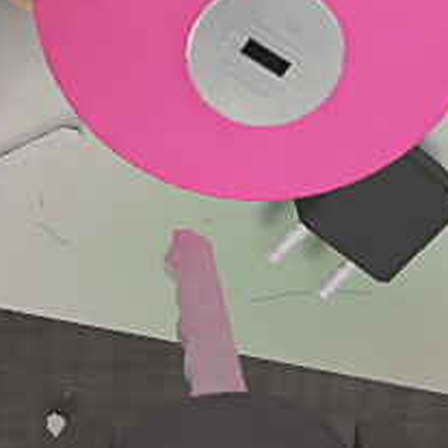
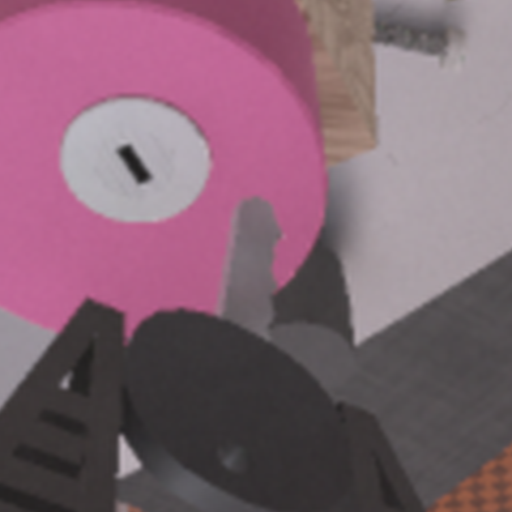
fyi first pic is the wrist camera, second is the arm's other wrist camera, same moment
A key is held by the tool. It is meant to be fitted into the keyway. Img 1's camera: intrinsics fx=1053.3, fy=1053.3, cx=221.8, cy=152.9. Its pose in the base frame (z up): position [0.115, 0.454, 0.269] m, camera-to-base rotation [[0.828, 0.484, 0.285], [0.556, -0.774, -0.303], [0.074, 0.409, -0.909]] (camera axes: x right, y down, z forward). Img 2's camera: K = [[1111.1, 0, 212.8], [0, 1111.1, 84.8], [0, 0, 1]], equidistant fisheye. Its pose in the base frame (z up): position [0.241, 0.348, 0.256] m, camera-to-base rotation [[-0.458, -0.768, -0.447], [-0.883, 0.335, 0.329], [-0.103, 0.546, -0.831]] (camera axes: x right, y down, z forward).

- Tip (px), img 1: (181, 235)
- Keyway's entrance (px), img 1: (265, 57)
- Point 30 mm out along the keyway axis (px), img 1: (279, 152)
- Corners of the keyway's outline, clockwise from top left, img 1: (250, 37), (292, 63), (281, 77), (239, 51)
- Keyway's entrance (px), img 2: (134, 164)
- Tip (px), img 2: (261, 206)
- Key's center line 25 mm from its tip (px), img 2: (248, 308)
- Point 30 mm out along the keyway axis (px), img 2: (117, 289)
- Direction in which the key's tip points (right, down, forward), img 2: [0.10, -0.38, 0.92]
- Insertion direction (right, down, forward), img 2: [0.02, -0.51, 0.86]
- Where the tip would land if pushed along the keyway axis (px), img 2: (258, 118)
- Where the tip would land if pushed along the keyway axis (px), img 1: (182, 157)

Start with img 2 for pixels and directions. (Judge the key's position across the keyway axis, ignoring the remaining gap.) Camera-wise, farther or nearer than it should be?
Nearer

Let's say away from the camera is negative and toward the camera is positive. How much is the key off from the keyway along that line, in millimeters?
+10.0 mm

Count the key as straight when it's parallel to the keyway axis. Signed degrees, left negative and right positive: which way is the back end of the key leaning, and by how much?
-5°

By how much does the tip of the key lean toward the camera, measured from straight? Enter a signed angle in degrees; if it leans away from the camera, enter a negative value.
-8°

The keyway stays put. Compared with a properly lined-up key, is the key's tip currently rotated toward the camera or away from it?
The tip is rotated 8° away from the camera.

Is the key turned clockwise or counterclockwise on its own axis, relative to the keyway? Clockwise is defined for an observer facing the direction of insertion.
Counterclockwise

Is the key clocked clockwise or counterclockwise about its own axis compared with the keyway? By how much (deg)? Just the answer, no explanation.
33° counterclockwise

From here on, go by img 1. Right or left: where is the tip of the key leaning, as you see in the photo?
left

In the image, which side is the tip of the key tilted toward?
Left
